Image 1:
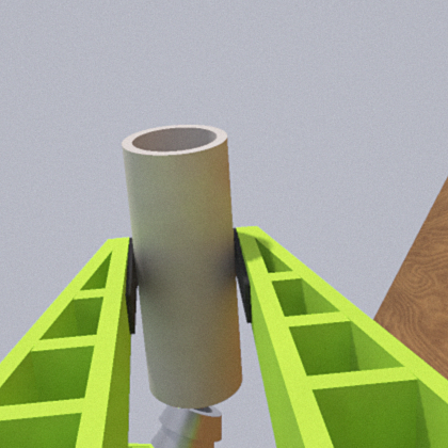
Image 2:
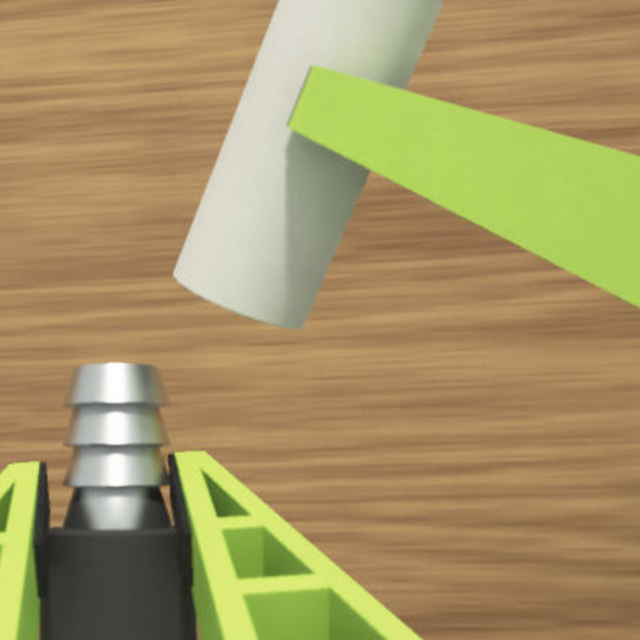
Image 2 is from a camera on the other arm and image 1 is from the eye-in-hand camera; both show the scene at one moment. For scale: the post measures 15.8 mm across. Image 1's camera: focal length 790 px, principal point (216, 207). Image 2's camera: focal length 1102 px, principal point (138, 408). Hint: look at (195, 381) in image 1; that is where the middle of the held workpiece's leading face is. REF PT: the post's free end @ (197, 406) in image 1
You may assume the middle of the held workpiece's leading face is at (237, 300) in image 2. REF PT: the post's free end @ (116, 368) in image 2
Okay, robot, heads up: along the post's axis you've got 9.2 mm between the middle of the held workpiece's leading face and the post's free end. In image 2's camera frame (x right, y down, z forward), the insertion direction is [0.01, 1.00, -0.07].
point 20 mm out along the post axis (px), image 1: (223, 325)
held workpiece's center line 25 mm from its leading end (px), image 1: (186, 276)
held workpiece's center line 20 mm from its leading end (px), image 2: (292, 166)
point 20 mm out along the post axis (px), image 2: (114, 231)
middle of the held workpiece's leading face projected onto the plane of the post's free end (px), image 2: (238, 364)
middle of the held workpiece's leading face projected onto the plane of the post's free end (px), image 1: (182, 422)
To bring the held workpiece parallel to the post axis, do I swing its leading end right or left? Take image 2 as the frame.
right
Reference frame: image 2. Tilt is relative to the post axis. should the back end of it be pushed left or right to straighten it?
left
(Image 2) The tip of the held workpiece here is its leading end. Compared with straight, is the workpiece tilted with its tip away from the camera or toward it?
It's tilted with its tip away from the camera.
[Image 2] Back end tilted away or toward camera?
toward
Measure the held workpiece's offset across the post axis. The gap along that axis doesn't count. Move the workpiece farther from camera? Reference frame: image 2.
Yes
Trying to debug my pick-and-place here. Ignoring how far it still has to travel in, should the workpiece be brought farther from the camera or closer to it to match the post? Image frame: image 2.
Farther
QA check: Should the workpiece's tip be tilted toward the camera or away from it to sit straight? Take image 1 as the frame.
The tip should be tilted 24° toward the camera.
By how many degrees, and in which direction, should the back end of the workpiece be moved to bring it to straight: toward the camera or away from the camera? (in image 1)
24°, away from the camera
